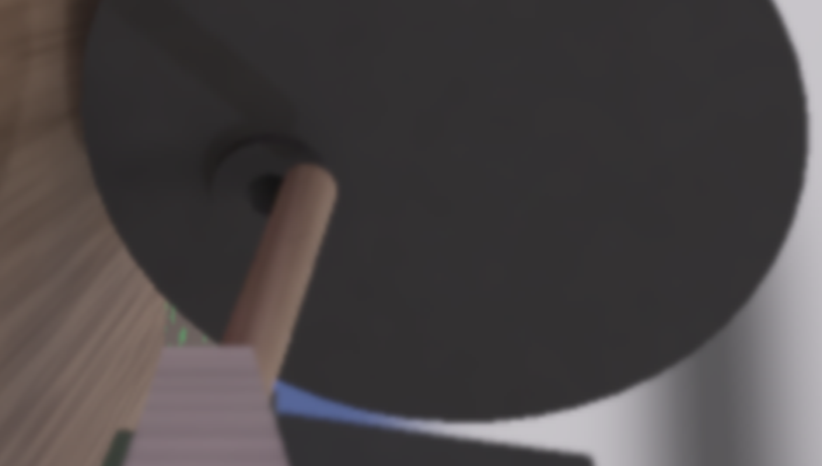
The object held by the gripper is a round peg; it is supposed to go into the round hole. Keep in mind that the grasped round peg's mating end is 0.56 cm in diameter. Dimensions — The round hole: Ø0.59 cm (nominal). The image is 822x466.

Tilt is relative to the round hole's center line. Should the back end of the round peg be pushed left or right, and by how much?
Right, 7°

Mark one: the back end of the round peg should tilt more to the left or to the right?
right

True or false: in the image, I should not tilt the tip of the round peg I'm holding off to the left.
False

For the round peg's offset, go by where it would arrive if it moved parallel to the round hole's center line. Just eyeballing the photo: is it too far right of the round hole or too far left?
It's too far right.

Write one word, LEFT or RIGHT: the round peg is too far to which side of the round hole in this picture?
RIGHT

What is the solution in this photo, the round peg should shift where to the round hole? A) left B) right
A

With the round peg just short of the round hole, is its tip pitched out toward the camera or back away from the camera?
Out toward the camera

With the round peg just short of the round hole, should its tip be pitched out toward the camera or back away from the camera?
Back away from the camera

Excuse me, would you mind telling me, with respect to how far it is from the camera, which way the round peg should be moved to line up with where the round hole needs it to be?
Farther from the camera
